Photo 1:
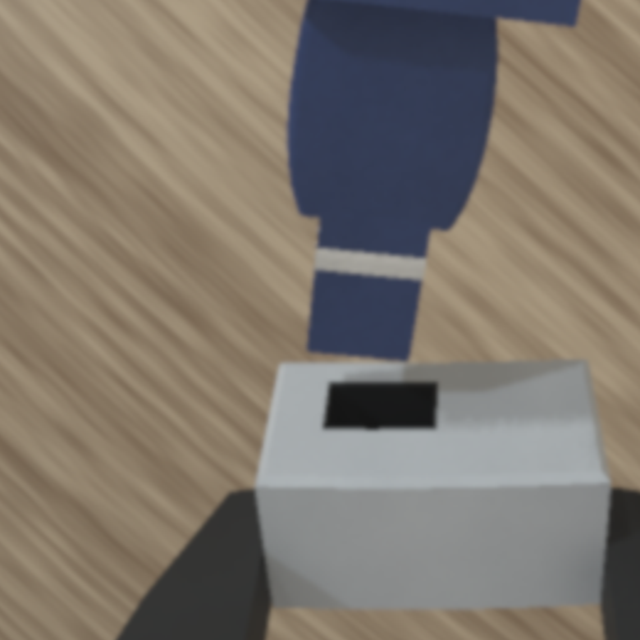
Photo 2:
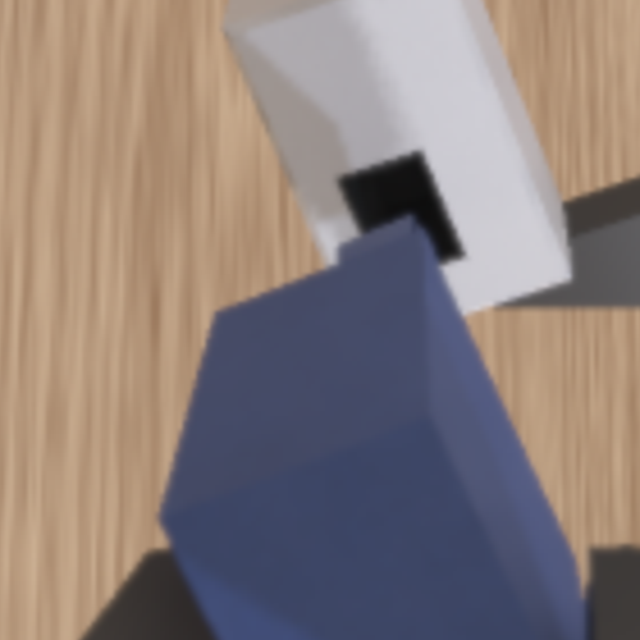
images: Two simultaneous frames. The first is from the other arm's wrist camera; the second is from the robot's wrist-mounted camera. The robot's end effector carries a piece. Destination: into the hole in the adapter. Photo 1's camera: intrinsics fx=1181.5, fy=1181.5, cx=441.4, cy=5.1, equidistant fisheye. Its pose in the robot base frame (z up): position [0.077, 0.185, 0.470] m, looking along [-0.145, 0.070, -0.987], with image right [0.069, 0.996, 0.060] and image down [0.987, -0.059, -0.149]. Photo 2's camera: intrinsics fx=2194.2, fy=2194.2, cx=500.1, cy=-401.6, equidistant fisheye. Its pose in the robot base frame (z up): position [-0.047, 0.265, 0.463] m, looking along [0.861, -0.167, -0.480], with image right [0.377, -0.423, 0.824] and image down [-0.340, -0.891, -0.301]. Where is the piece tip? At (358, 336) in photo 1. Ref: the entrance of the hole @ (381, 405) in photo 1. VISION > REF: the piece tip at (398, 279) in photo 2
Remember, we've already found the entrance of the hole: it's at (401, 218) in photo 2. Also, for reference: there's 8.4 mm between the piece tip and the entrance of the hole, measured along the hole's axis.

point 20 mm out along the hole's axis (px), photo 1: (372, 246)
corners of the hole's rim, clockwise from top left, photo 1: (331, 383), (434, 382), (434, 427), (325, 427)
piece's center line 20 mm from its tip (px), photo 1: (379, 175)
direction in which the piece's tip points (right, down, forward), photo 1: [-0.14, 0.91, 0.38]
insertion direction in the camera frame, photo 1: [0.02, 0.95, 0.32]
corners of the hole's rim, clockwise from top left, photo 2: (339, 179), (419, 152), (463, 255), (383, 281)
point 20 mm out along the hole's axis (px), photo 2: (398, 316)
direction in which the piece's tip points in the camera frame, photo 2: [-0.04, 0.02, 1.00]
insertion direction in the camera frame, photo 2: [-0.03, -0.15, 0.99]
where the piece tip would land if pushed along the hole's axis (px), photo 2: (399, 240)
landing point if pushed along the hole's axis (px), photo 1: (362, 399)
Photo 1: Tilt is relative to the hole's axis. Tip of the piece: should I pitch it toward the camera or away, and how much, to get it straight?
Toward, 5°
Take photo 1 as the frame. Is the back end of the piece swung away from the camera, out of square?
No
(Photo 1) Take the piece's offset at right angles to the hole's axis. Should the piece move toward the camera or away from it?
toward
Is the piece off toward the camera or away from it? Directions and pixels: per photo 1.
away
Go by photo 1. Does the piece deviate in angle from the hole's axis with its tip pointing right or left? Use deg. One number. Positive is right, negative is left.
-9
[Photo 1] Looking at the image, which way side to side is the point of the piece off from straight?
Left
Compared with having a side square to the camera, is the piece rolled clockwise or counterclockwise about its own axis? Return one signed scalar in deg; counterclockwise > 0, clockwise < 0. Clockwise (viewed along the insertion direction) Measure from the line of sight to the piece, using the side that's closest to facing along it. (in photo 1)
3
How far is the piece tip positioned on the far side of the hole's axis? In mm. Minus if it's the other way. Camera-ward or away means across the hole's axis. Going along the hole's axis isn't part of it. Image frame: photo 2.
2
